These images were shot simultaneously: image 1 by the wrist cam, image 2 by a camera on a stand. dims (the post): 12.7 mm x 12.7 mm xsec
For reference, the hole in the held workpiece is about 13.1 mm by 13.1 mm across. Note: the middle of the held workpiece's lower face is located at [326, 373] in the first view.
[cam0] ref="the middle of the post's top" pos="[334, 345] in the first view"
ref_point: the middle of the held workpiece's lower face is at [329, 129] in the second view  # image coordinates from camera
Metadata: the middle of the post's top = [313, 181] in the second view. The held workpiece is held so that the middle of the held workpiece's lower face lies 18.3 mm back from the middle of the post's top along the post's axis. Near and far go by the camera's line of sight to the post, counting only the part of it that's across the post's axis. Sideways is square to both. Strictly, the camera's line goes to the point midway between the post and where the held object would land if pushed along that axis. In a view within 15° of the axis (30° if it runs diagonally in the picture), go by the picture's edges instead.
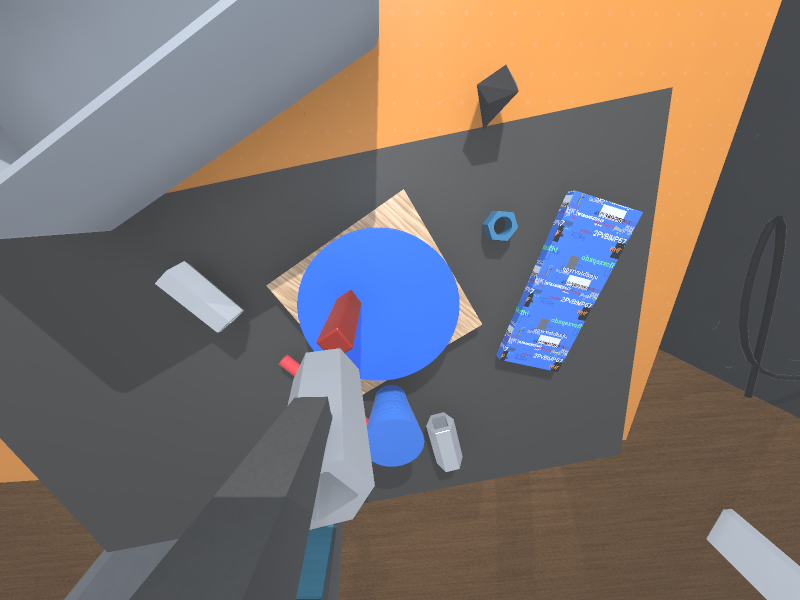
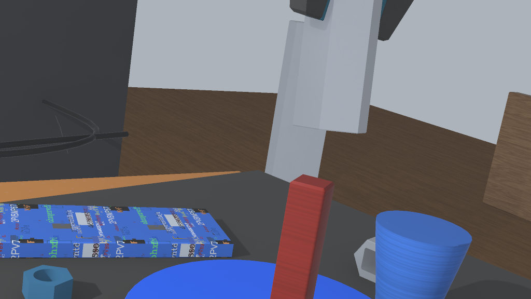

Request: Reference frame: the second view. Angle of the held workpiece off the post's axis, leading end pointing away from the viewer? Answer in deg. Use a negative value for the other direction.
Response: -8.3

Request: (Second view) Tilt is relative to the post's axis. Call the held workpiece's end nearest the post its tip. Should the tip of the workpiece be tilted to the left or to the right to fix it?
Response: The tip should be tilted to the left.

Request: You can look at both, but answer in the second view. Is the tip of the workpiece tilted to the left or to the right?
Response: The tip is tilted to the right.

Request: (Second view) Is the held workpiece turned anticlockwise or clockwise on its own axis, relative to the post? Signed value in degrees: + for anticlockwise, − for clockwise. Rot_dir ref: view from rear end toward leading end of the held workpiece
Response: -0.8

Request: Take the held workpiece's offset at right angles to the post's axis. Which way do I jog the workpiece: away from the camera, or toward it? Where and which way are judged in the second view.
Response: toward

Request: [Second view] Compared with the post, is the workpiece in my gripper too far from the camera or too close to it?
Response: It's too far from the camera.

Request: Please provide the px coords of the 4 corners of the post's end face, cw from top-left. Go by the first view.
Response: [317, 342], [336, 330], [351, 348], [332, 359]

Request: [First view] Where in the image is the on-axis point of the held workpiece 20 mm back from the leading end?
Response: [325, 409]

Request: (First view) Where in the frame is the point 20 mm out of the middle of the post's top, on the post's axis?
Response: [326, 369]

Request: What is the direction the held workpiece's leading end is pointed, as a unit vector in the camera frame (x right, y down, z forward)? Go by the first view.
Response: [-0.20, -0.38, 0.90]

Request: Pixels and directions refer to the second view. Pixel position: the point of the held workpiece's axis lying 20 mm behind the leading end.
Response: [336, 69]

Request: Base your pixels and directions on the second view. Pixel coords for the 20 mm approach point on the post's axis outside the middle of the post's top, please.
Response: [323, 124]

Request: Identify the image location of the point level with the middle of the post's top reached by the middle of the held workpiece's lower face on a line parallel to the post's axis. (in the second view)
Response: [320, 181]

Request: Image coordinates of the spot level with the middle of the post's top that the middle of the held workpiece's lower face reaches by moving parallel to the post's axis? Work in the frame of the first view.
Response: [334, 351]
